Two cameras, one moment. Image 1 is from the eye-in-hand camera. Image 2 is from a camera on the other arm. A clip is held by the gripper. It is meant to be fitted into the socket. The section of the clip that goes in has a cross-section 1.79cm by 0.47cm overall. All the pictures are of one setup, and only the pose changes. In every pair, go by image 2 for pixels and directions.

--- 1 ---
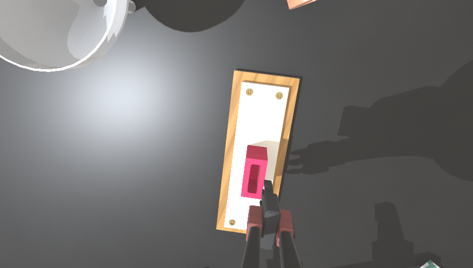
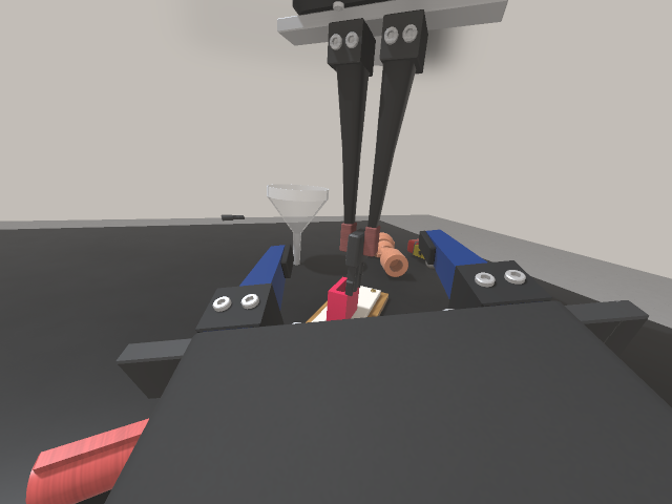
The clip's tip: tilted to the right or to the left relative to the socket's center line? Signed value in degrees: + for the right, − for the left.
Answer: -1.6
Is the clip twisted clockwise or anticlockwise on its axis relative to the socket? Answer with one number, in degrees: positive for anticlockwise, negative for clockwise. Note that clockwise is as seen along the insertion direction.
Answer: -2.0
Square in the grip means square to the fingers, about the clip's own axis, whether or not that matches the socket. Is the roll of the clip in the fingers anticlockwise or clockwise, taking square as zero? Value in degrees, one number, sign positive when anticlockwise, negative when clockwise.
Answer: -2.0
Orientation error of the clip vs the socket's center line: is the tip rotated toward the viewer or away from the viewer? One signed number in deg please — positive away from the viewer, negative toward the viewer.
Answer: 0.5
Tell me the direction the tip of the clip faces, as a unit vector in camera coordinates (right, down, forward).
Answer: [-0.10, 0.94, 0.32]

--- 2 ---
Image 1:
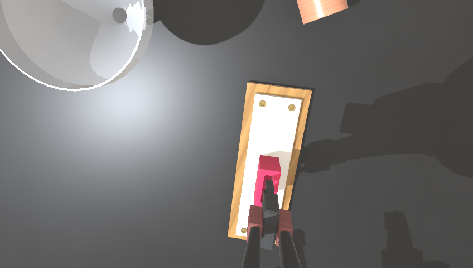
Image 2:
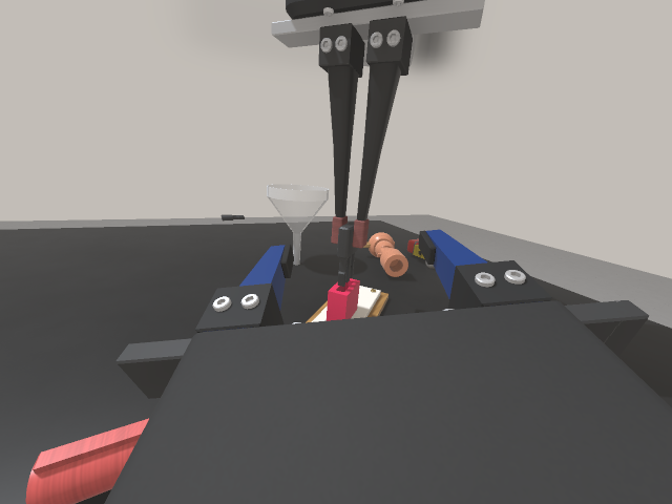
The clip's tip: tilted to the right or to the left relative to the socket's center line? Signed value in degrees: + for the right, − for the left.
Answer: 0.0
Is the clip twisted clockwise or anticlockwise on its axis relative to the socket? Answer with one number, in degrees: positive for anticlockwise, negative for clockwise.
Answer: 0.0
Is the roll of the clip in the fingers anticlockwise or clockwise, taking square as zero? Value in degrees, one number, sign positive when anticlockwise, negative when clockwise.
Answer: 0.0
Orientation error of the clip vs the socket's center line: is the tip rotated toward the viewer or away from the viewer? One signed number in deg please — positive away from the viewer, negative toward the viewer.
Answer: 0.0
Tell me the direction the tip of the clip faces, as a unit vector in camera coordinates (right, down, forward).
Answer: [-0.07, 0.95, 0.31]

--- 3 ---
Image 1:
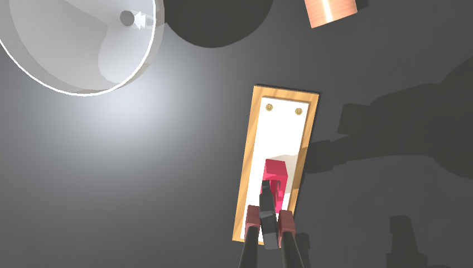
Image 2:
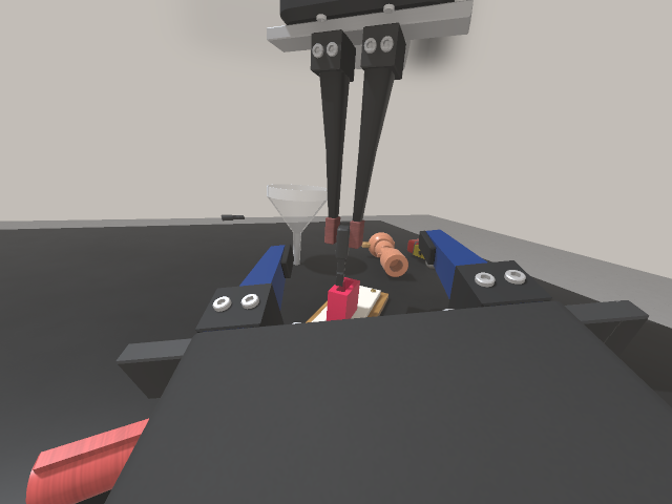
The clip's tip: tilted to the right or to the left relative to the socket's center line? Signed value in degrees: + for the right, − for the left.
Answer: -0.1
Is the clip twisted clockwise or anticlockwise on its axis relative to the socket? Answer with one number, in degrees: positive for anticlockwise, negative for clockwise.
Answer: 16.7
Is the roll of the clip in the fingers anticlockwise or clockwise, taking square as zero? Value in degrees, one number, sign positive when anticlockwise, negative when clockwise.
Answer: 16.4
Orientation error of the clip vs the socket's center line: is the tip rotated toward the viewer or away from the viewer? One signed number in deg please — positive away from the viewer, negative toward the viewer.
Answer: 0.2
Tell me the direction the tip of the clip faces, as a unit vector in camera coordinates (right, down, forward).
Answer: [-0.07, 0.95, 0.31]

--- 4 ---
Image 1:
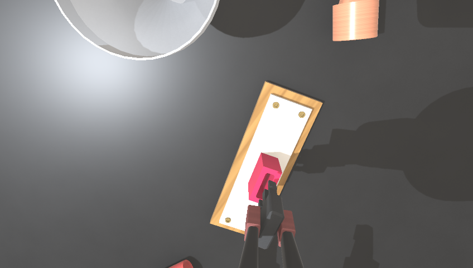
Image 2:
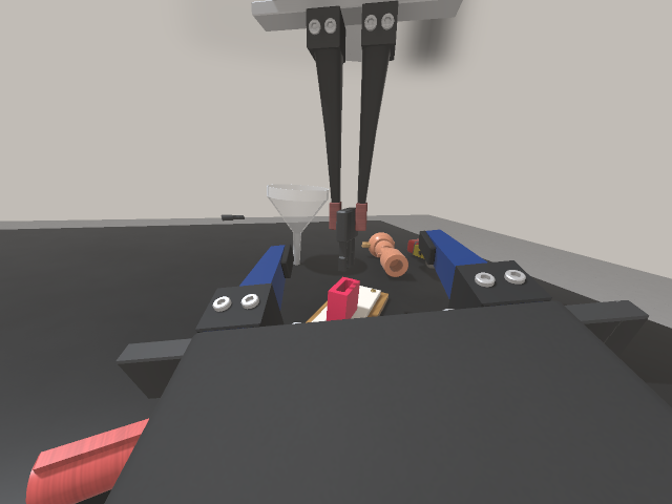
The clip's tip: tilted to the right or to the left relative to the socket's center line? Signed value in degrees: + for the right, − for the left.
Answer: 3.3
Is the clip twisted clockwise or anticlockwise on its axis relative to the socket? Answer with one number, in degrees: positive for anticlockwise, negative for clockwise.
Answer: -2.3
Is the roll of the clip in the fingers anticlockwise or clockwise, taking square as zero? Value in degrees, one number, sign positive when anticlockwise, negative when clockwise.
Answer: -15.5
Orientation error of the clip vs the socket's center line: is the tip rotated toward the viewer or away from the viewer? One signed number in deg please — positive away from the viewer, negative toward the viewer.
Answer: -1.2
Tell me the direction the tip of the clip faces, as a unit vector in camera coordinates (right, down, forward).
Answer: [-0.01, 0.96, 0.29]

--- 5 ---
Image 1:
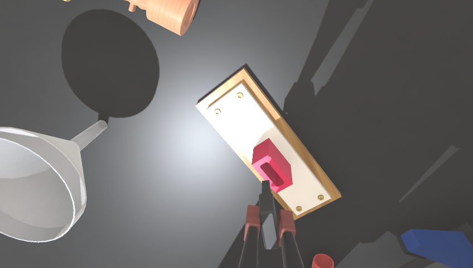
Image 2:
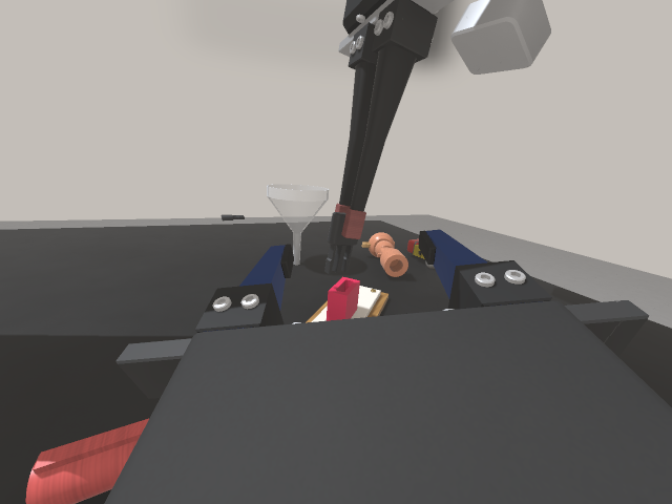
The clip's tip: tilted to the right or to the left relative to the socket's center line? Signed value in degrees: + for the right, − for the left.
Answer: -7.9
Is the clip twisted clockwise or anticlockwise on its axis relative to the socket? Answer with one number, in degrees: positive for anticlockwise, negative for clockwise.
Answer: -27.4
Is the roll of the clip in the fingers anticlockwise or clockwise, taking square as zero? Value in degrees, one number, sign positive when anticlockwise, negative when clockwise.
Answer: 17.1
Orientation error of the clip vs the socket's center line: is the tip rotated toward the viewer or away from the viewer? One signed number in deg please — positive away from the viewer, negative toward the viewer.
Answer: -2.7
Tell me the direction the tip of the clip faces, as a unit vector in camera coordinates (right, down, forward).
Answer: [-0.21, 0.94, 0.27]
